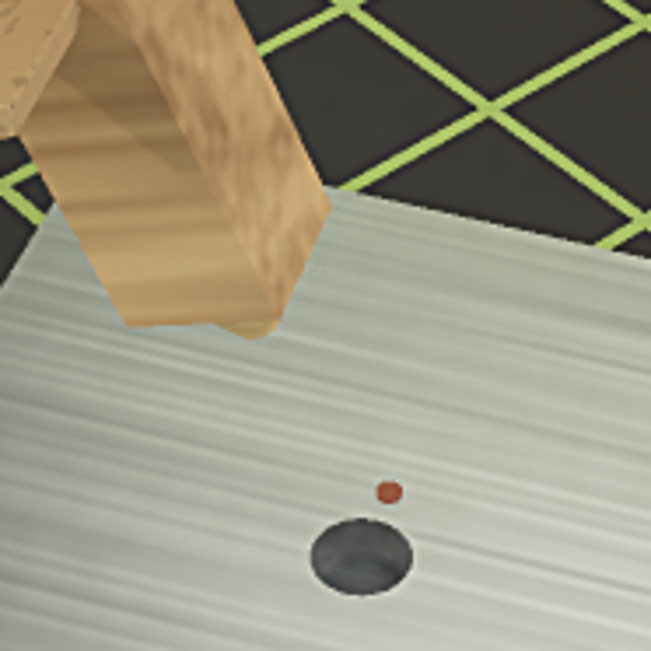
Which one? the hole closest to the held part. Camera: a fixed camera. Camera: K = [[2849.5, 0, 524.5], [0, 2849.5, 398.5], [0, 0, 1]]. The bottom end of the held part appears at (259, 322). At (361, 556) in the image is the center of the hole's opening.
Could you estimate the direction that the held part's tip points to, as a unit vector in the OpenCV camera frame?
[0.31, 0.70, 0.65]

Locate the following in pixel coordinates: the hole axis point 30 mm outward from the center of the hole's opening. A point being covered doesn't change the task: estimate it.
(364, 253)

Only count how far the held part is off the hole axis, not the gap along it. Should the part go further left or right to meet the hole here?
right

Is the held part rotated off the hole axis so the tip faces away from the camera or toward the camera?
Toward

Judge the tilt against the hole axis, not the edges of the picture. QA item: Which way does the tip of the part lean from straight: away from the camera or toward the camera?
The tip leans 4° toward the camera.

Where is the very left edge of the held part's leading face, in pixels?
(237, 328)

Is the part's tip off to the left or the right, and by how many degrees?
The right, 21°

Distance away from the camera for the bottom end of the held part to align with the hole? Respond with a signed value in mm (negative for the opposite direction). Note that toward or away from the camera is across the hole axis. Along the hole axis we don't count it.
0.1

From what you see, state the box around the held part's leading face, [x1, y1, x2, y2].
[237, 305, 281, 339]

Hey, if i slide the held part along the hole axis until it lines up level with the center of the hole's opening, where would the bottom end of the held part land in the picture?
(265, 559)

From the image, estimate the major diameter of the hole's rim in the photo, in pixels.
103 px

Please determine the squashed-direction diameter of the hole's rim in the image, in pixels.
77 px

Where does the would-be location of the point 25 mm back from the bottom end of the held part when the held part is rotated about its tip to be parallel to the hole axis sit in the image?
(251, 25)
